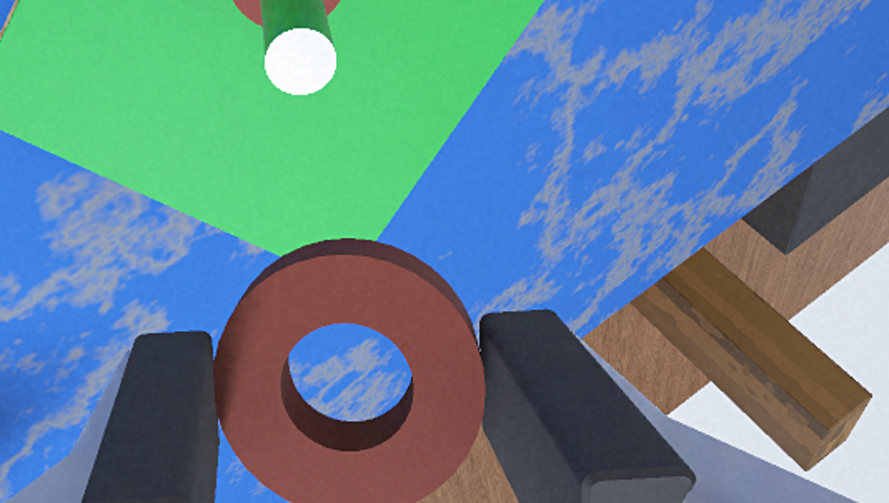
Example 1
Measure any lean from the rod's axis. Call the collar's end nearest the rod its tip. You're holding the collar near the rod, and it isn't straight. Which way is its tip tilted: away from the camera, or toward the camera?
away
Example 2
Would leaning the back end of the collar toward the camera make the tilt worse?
Yes
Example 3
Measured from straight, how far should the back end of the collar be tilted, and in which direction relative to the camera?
21°, away from the camera
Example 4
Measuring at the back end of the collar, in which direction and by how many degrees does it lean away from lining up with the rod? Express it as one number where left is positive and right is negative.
+6°
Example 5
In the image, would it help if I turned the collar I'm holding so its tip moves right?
No
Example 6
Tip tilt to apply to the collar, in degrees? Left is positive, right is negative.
+6°
